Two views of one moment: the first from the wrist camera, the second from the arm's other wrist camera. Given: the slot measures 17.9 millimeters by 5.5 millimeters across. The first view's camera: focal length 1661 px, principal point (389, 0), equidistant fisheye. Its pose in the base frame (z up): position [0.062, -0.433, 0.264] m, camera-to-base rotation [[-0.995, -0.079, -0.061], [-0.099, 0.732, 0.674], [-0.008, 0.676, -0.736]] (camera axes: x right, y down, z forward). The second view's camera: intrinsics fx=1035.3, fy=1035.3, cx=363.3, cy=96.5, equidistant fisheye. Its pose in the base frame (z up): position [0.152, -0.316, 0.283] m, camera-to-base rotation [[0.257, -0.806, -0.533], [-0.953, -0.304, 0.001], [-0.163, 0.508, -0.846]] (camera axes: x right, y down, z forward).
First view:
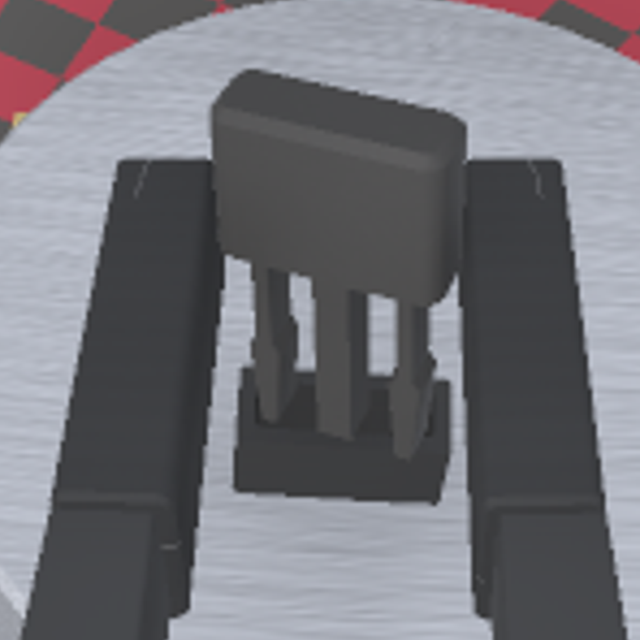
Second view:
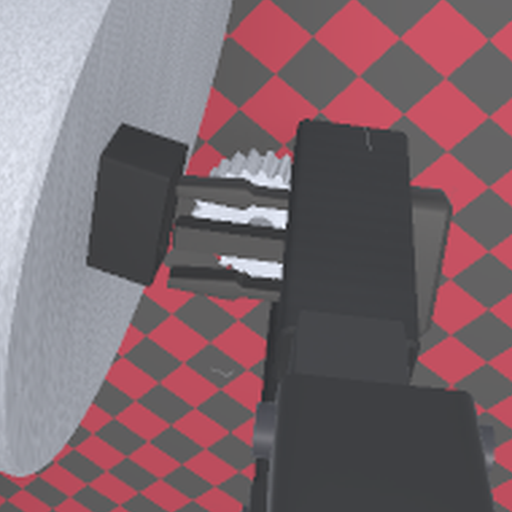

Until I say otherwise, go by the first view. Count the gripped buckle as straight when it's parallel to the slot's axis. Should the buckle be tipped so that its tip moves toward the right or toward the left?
Its tip should move toward the left.

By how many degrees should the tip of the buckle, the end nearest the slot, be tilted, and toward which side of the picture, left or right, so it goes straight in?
7° to the left

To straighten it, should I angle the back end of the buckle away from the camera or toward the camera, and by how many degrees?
Toward the camera, 9 degrees

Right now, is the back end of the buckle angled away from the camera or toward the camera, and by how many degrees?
Away from the camera, 9 degrees

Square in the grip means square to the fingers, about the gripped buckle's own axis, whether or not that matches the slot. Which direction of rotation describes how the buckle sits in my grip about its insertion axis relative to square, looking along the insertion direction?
Clockwise

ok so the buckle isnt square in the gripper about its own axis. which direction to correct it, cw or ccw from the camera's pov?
ccw

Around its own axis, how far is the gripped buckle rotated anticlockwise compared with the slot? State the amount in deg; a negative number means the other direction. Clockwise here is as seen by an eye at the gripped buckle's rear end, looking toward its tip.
-20

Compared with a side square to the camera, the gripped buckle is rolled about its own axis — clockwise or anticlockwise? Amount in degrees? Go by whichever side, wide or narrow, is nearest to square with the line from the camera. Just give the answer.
Clockwise, 23°

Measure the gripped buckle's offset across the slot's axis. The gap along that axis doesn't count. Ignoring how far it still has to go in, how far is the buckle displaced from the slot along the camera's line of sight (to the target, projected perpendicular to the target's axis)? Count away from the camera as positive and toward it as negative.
-3 mm

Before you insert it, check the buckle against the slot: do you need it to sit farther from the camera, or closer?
Farther
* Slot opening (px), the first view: (345, 409)
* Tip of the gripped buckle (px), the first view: (344, 421)
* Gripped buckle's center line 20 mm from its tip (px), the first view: (340, 271)
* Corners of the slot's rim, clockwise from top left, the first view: (256, 380), (434, 392), (435, 438), (253, 426)
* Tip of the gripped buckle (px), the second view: (173, 231)
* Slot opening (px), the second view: (168, 218)
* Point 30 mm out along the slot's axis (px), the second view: (367, 282)
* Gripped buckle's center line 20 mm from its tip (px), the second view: (313, 249)
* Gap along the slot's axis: 2 mm
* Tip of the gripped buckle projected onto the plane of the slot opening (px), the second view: (163, 227)
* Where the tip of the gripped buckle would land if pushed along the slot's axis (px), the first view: (343, 430)

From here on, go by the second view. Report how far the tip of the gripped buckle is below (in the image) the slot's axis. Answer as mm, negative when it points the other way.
2
